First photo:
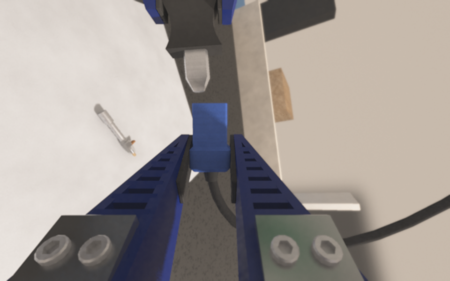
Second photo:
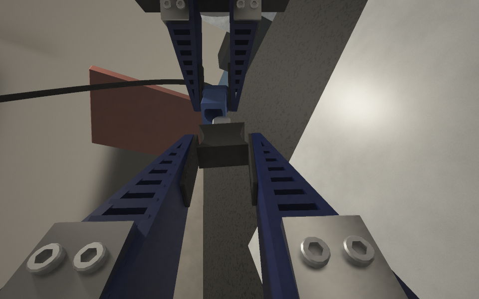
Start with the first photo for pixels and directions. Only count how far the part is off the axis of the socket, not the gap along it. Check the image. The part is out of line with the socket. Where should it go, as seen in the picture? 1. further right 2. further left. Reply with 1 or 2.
1
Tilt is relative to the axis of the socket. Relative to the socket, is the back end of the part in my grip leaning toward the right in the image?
No
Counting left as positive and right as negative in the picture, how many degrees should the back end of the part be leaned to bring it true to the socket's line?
-4.3°
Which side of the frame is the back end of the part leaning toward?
Left
